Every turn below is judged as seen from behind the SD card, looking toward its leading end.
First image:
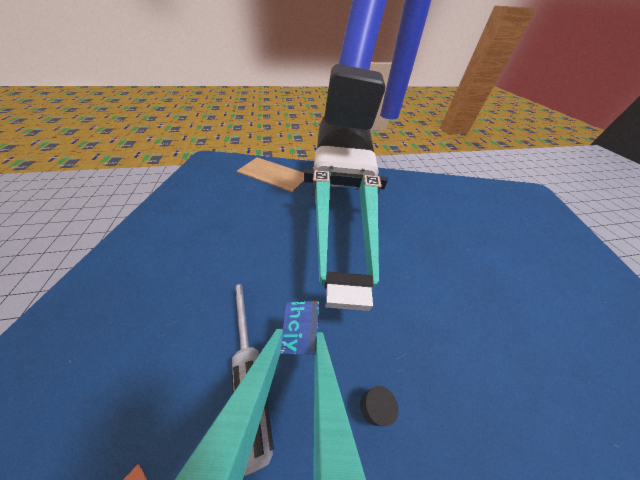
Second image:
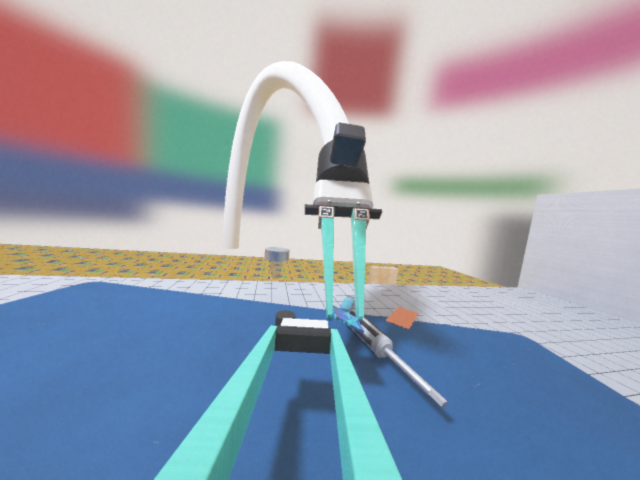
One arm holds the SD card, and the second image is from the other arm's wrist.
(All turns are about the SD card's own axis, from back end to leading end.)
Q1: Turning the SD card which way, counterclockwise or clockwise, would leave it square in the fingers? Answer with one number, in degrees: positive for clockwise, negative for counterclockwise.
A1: +24

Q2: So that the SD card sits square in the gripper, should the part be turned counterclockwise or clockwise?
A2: Clockwise
